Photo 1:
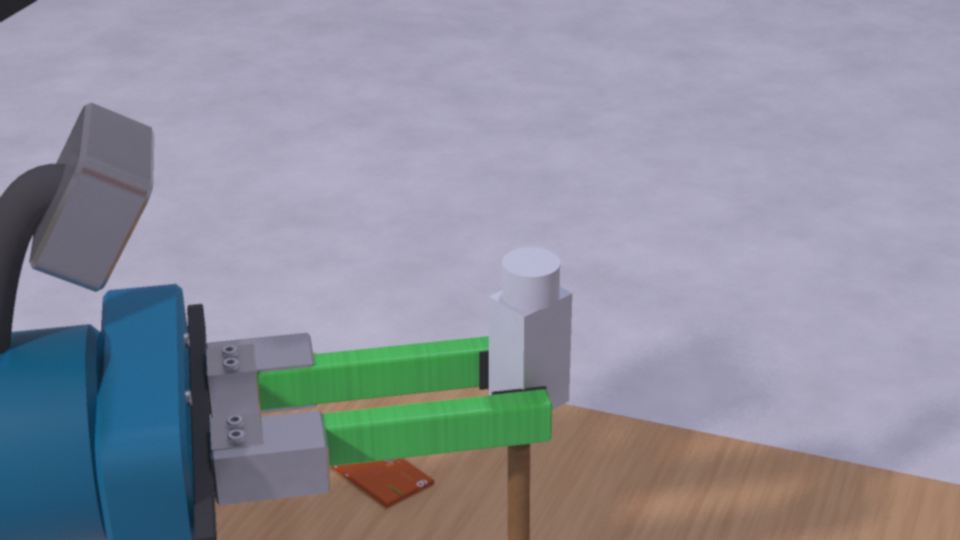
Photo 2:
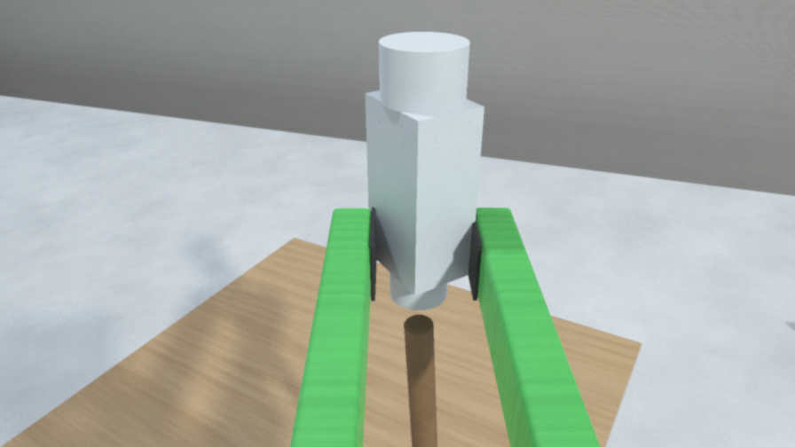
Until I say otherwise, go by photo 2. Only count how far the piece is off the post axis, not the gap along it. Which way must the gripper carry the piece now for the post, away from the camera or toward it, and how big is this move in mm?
Toward the camera, 4 mm.
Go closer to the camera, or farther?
Closer.
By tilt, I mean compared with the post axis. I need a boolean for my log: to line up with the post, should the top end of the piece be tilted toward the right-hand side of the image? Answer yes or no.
no
